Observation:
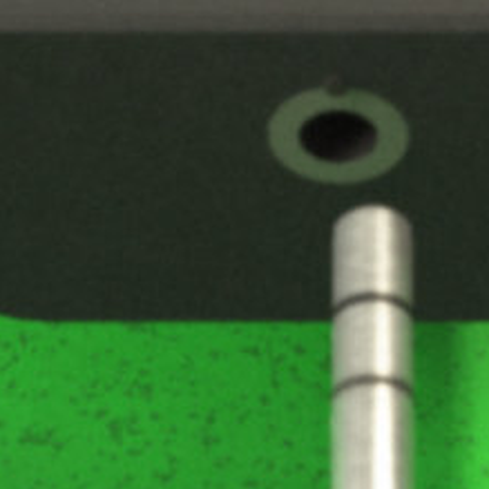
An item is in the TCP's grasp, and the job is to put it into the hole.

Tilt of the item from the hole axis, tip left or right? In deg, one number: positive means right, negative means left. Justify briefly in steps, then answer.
Tip at x=372, y=223
20 mm back along its center line: x=372, y=434
If it were straight, that would be at x=372, y=434
The difference has a component of 0.0 px right
At about 12.91 px/mm, that's 0.0 / 12.91 = 0.0 mm
Its rear end leans asin(0.0 / 20) = 0° that way
Final answer: 0

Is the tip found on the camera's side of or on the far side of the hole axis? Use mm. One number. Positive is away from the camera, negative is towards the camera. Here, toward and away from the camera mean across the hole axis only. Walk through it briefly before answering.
Tip at x=372, y=223, hole at x=338, y=137
Gap along the axis ≈ 10.7 mm
Pushed straight in, it lands at x=372, y=121
Its miss has a component of 15.9 px towards the camera
Scale that way ≈ 7.9 px/mm
Offset = 15.9 / 7.9 = 2.0 mm
Final answer: -2.0

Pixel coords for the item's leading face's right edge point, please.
x=399, y=223

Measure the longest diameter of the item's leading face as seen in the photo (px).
53 px

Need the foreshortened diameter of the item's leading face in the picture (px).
33 px

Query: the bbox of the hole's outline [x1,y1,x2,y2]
[298, 109, 378, 163]

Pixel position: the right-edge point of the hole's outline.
x=379, y=137

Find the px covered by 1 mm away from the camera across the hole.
7.8
